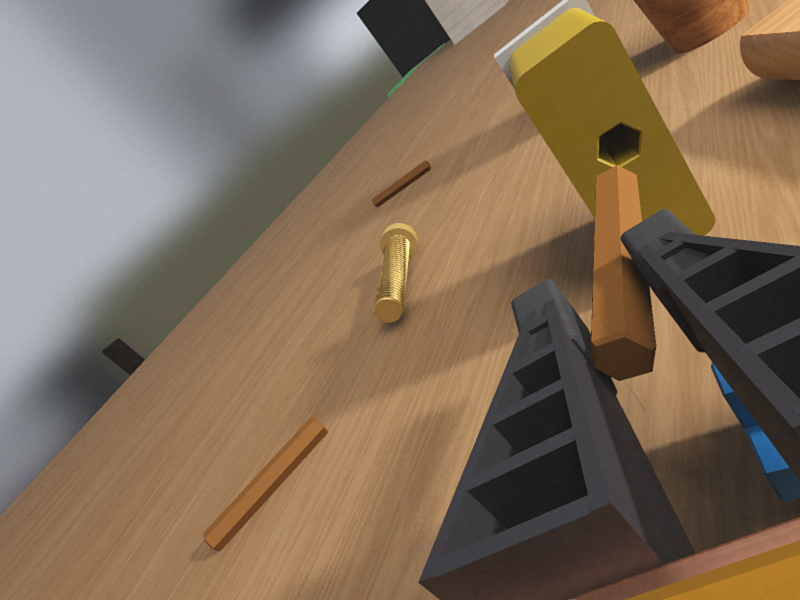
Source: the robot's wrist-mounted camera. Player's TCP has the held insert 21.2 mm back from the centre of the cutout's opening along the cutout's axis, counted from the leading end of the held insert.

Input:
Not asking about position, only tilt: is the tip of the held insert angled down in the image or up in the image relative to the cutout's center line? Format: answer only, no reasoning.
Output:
Up

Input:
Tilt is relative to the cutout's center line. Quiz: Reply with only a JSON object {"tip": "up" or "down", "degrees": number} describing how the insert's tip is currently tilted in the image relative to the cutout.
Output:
{"tip": "up", "degrees": 4.3}

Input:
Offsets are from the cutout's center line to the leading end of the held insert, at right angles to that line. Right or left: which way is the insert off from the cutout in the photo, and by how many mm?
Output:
Left, 4.5 mm

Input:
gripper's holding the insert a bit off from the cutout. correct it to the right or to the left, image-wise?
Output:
to the right

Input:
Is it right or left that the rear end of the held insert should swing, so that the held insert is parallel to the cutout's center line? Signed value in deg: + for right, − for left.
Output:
9.7

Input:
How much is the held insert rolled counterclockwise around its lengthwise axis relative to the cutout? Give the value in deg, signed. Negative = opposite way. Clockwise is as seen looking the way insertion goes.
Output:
0.0

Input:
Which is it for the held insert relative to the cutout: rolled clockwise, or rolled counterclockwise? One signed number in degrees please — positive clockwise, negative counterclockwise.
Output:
0.0

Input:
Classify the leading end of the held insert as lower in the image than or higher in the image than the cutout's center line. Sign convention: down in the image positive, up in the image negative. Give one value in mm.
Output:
4.0

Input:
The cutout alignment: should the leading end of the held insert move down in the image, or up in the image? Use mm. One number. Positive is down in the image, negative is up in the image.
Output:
-4.0
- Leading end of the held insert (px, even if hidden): (615, 184)
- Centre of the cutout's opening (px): (619, 146)
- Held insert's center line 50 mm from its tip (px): (619, 292)
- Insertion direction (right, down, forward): [0.13, -0.54, 0.83]
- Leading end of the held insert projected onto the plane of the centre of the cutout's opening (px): (600, 158)
